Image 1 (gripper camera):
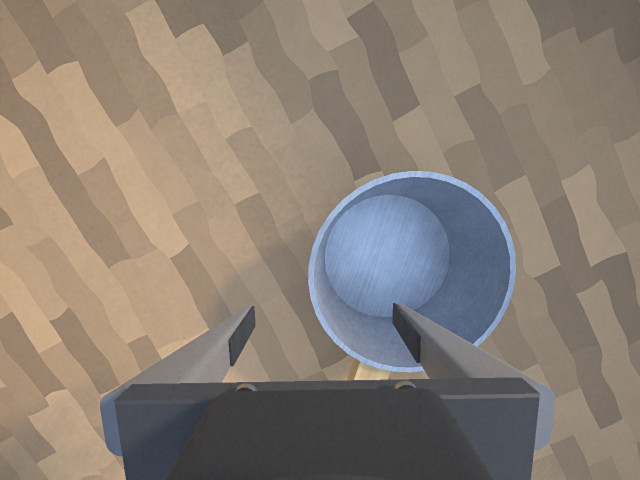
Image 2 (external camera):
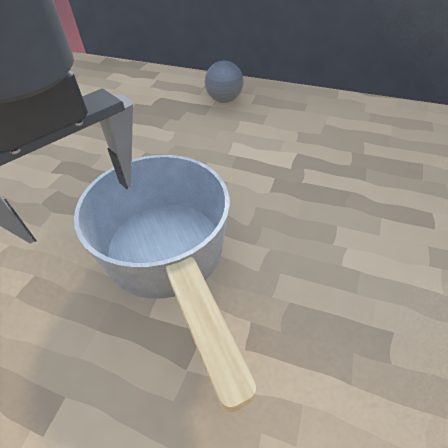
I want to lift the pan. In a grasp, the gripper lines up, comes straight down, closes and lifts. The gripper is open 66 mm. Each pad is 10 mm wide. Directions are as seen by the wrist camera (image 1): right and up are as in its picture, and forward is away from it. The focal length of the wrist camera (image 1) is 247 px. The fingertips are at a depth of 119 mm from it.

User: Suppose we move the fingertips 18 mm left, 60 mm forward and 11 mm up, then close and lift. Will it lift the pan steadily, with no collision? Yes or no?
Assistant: Yes

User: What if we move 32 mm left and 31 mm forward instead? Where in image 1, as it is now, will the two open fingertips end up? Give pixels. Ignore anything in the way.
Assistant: [215, 300] and [323, 297]

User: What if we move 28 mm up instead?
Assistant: [255, 258] and [392, 255]

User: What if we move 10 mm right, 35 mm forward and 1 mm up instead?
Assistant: [286, 296] and [392, 294]
